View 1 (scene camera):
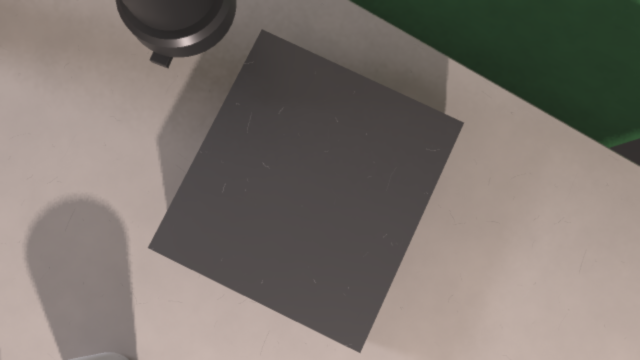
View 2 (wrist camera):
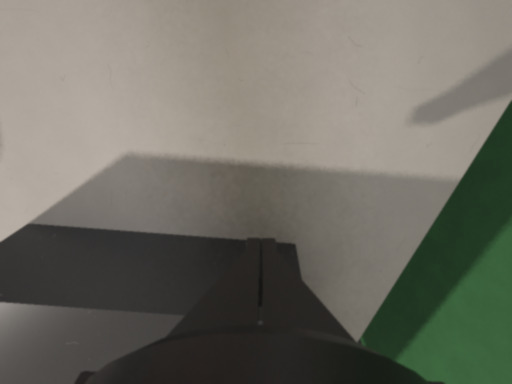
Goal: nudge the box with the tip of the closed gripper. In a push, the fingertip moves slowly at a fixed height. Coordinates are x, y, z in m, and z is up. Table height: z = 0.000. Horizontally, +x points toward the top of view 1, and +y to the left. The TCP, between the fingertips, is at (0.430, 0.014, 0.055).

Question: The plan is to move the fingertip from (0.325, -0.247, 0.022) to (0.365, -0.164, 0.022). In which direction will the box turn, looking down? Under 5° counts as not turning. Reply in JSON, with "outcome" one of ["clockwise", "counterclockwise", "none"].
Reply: {"outcome": "counterclockwise"}
